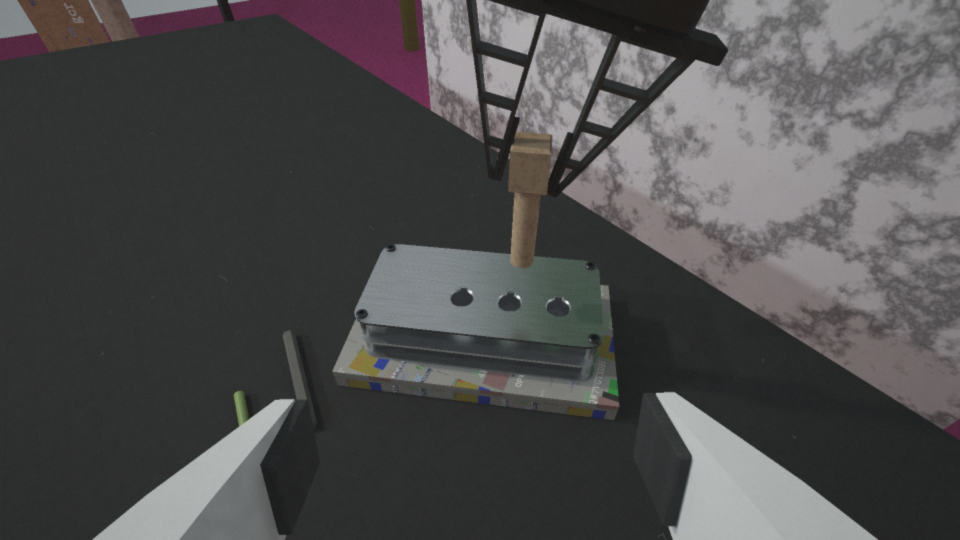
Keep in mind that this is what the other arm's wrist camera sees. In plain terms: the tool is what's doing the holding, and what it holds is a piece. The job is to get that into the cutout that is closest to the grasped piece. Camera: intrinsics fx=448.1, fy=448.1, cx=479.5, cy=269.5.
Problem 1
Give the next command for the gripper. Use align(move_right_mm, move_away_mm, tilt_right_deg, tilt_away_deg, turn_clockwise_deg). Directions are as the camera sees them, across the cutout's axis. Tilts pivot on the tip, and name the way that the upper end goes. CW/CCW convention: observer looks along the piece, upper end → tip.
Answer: align(-5.3, 1.4, 0, 0, 0)

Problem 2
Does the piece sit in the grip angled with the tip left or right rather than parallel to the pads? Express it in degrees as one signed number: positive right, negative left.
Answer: 13
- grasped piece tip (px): (521, 261)
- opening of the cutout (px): (509, 302)
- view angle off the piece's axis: 48°
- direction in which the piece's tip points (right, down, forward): [0.00, 0.73, 0.69]
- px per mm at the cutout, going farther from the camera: 1.3
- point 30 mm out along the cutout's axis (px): (511, 264)
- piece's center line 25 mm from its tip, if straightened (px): (524, 223)
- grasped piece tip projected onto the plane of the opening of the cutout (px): (518, 304)
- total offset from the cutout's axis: 5.4 mm
